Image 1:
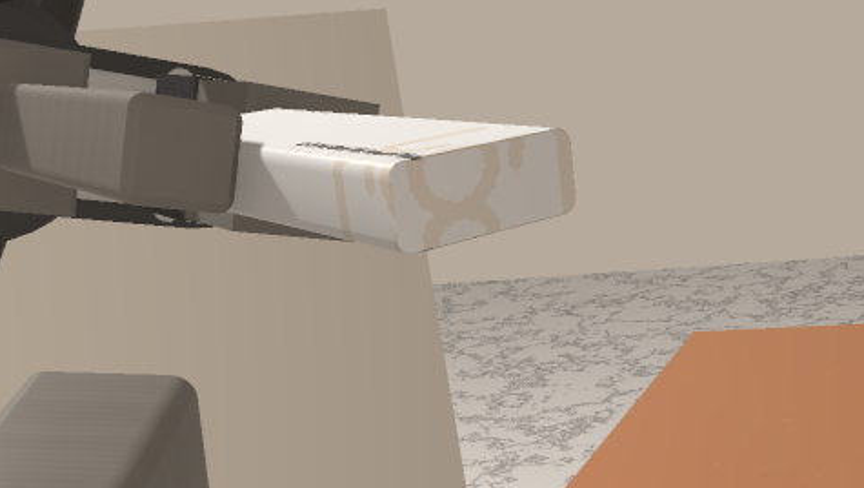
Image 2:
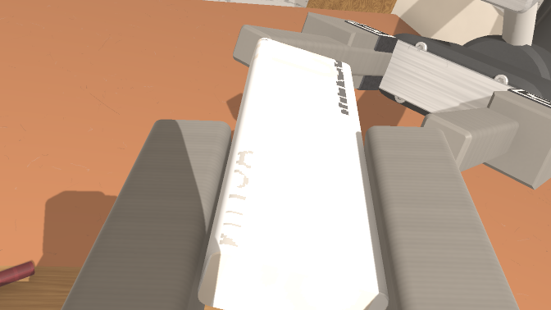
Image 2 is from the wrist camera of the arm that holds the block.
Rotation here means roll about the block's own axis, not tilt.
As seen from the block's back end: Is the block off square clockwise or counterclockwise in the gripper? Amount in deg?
17 degrees clockwise

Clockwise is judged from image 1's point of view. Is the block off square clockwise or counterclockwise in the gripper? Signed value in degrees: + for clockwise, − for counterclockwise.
-17

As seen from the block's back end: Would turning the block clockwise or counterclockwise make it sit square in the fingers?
Counterclockwise
